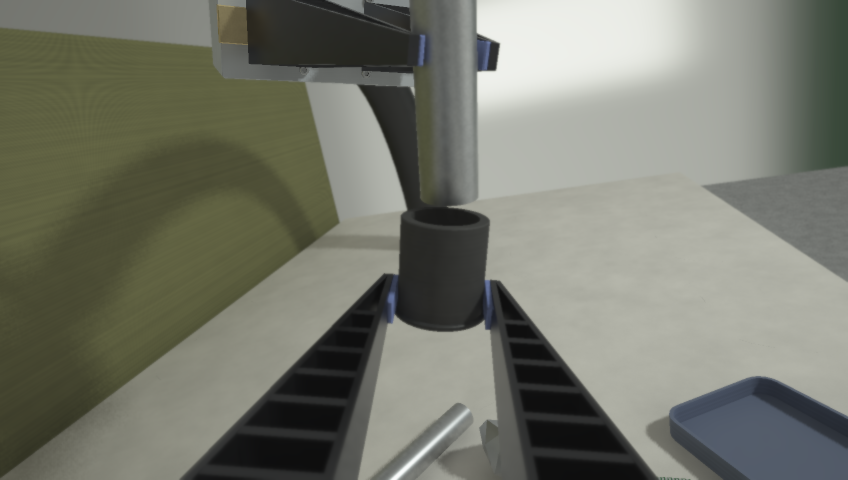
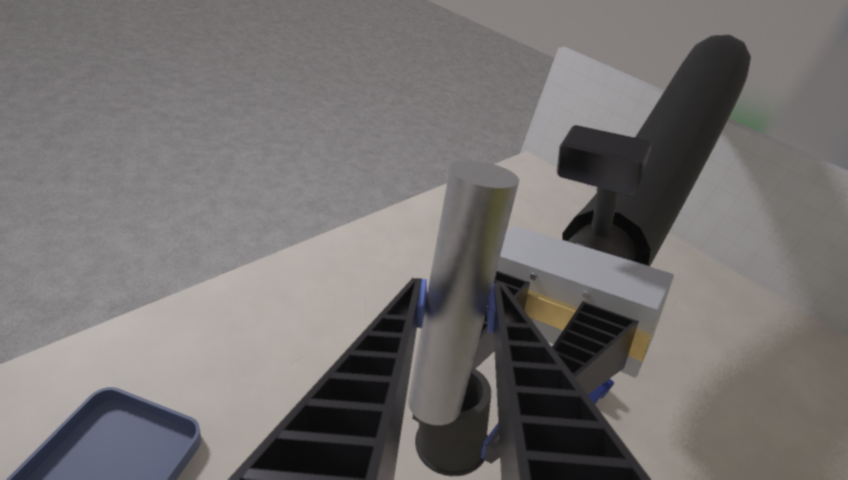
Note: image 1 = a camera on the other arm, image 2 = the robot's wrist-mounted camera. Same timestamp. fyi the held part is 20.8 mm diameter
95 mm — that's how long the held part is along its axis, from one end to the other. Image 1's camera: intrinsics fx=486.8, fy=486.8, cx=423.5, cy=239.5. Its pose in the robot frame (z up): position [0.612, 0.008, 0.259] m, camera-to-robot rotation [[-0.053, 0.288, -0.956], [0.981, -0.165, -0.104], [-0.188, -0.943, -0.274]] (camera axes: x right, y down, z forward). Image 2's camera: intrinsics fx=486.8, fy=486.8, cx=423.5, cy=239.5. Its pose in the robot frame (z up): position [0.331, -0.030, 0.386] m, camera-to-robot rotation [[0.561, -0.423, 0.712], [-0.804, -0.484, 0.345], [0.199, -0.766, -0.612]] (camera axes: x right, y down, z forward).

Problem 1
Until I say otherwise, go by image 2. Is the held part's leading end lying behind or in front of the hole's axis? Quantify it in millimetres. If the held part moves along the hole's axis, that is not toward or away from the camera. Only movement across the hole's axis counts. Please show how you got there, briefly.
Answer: Image 2: leading end at (434, 403), hole at (454, 388)
Image 1: leading end at (449, 196), hole at (445, 216)
Let g be the gap along the axis, d the offset away from image 2's camera, and s the offset to the right in image 2
s ≈ -7.9 mm
In image 2 it looks -5.8 mm out along the axis: 0.67 g + 0.74 d + 0.02 s = -5.8
In image 1 it looks 7.2 mm out along the axis: 0.97 g - 0.21 d - 0.12 s = 7.2
Solving: g = 4.0 mm, d = -11.3 mm
=> 11.3 mm in front
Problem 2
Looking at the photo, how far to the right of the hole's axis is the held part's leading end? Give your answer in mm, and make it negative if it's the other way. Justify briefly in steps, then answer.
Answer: Leading end at (434, 403), hole at (454, 388)
Gap along the axis ≈ 4.0 mm
Pushed straight in, it lands at (434, 410)
Its miss has a component of 19.8 px to the left
Scale that way ≈ 2.5 px/mm
Offset = 19.8 / 2.5 = 7.9 mm
=> -7.9
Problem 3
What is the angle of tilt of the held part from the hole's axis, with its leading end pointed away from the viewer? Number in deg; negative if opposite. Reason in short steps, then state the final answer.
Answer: If it were straight, the held part would be seen about 41° from end-on
It's seen about 44° from end-on
Its back end leans 44 - 41 = 3° away from the viewer, so its leading end points toward the viewer
=> -3
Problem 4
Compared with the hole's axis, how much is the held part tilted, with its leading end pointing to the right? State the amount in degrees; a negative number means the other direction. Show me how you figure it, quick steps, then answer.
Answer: Leading end at (434, 403)
50 mm back along its center line: (457, 298)
If it were straight, that would be at (436, 300)
The difference has a component of 20.3 px to the right
At about 2.99 px/mm, that's 20.3 / 2.99 = 6.8 mm
Its back end leans asin(6.8 / 50) = 8° that way, so its leading end points to the left
=> -8
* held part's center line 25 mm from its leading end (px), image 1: (447, 126)
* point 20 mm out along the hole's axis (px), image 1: (448, 156)
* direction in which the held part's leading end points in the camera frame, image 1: [0.05, 0.92, 0.39]
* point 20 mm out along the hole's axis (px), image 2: (456, 352)
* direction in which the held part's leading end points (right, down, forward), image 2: [-0.14, 0.87, 0.48]
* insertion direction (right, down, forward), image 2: [-0.01, 0.86, 0.51]
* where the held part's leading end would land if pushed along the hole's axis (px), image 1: (448, 207)
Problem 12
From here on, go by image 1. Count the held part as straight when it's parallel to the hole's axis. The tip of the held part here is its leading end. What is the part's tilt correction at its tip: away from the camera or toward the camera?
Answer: The tip needs 6° toward the camera.
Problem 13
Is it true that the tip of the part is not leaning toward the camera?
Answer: Yes
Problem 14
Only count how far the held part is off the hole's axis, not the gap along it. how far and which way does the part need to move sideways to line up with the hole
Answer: 1.1 mm left
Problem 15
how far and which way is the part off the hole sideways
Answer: 1.1 mm right
